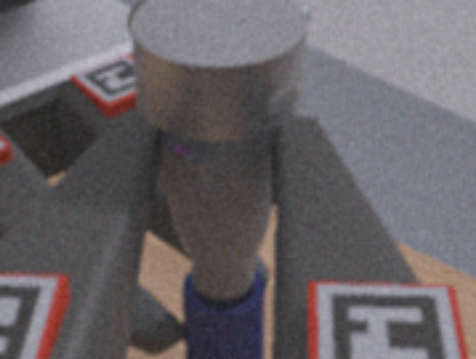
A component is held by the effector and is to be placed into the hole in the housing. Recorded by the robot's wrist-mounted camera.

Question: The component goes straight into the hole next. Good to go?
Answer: Yes. It's lined up and straight, so push it straight in.

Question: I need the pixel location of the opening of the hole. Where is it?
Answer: (223, 286)

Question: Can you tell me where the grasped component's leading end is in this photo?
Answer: (223, 277)

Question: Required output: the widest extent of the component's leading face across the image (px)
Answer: 59 px

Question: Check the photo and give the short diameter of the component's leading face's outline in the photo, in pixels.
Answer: 41 px

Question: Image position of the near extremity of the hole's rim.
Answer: (223, 309)

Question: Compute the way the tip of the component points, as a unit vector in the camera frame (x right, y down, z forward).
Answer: [-0.01, 0.84, 0.54]

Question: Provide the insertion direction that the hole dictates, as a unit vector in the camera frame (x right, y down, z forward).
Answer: [-0.01, 0.84, 0.54]

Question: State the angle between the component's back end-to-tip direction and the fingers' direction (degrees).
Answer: 90°

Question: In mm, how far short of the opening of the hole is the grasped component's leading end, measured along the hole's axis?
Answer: 2.2 mm

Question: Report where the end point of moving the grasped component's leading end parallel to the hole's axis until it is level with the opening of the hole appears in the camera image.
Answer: (223, 286)

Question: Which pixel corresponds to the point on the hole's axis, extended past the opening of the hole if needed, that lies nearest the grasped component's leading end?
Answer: (223, 278)
